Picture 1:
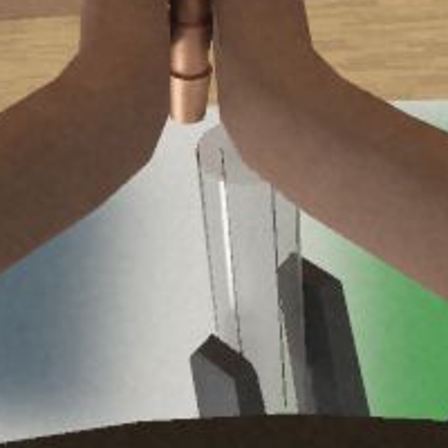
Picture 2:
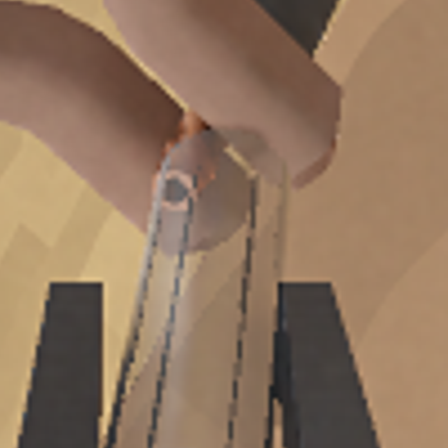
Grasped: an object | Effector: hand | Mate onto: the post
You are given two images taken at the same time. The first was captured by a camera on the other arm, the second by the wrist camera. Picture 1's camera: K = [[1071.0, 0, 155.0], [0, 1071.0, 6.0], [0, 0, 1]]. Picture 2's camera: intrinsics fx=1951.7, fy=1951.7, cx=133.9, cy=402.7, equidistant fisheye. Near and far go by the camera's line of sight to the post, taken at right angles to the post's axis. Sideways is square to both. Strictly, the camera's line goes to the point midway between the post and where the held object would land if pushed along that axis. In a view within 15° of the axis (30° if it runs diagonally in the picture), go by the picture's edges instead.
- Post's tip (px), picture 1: (187, 113)
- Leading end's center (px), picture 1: (246, 147)
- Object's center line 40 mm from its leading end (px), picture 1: (265, 402)
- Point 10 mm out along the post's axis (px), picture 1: (184, 198)
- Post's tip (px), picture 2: (174, 190)
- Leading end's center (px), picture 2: (225, 186)
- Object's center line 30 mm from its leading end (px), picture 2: (193, 418)
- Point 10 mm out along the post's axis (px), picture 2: (140, 253)
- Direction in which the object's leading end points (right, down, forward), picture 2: [0.10, -0.56, 0.82]
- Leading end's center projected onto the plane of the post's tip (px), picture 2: (238, 159)
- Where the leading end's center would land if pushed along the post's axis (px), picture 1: (248, 108)
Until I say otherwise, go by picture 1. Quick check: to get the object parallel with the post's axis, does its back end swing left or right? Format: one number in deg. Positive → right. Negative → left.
-6.1
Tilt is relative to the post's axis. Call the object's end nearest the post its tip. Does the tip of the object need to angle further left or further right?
Further right
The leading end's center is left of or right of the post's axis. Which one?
Right
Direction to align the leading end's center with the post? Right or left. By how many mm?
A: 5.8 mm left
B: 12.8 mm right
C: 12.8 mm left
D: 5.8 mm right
A
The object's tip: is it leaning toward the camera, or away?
toward
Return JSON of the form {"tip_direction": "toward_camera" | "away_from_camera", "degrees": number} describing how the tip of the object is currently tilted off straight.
{"tip_direction": "toward_camera", "degrees": 6.7}
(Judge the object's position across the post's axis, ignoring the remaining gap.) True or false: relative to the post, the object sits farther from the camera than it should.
True
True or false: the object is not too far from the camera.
False
